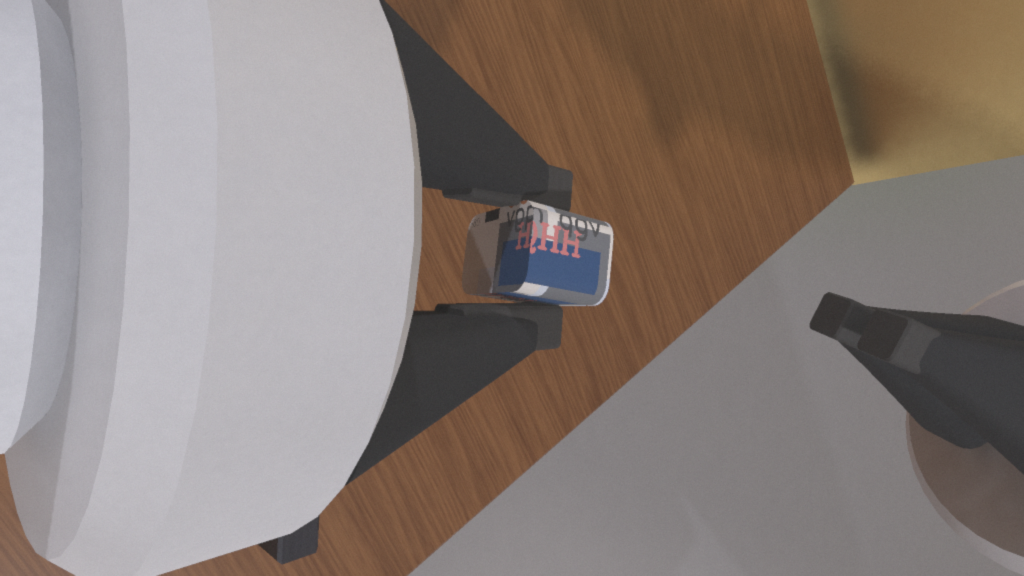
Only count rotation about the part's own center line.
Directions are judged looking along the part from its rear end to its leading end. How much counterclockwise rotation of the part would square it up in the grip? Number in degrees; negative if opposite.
-6
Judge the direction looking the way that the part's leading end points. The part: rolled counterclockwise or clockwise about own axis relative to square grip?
Counterclockwise
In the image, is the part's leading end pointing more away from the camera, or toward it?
Away
